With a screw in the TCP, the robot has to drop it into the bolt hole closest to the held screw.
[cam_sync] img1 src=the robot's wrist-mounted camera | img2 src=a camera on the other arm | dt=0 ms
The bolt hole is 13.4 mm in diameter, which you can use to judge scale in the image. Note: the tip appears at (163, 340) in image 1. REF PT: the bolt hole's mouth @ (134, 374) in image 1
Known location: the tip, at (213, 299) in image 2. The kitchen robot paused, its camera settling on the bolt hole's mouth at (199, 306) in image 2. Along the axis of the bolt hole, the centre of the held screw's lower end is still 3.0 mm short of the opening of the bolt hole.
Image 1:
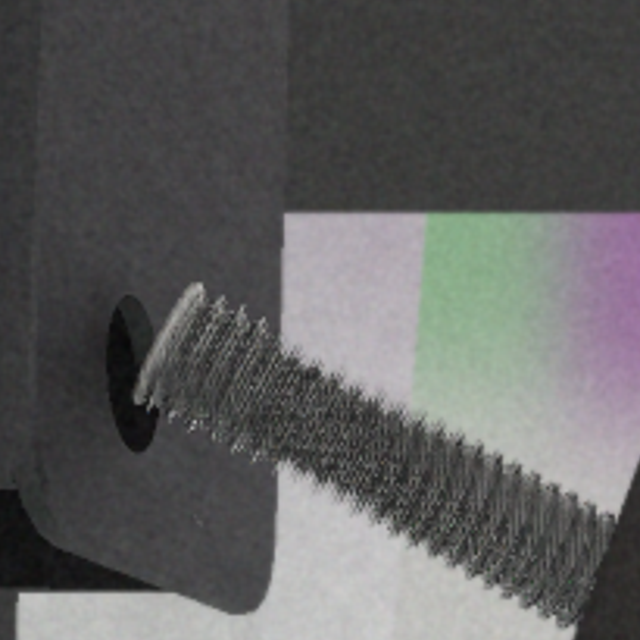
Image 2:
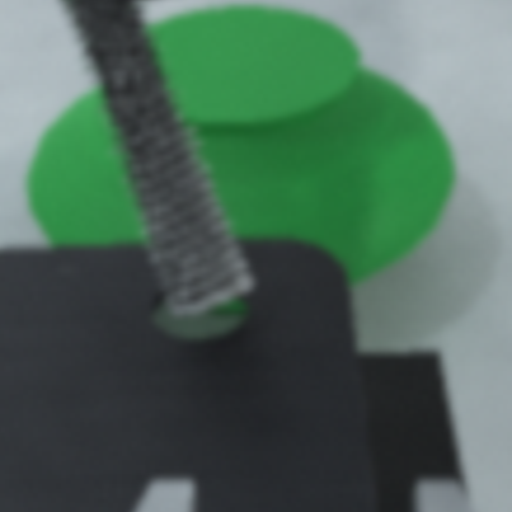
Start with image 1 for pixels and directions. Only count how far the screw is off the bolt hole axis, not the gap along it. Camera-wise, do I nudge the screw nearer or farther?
farther
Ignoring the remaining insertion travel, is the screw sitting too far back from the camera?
No.
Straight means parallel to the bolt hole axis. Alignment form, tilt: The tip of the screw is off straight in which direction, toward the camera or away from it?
The tip is off straight by 12° toward the camera.
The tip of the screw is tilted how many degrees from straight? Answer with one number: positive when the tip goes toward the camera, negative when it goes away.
+12°
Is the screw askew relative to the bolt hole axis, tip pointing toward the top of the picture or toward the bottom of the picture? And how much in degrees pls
Up, 30°
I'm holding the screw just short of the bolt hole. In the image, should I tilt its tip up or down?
Down
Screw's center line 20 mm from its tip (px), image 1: (375, 456)
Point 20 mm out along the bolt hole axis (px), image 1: (367, 374)
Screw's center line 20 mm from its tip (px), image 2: (160, 159)
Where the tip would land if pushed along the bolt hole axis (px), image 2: (214, 317)
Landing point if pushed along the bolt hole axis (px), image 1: (127, 340)
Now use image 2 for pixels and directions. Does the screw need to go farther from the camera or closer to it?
Farther from the camera, by 2.5 mm.
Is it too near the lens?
Yes
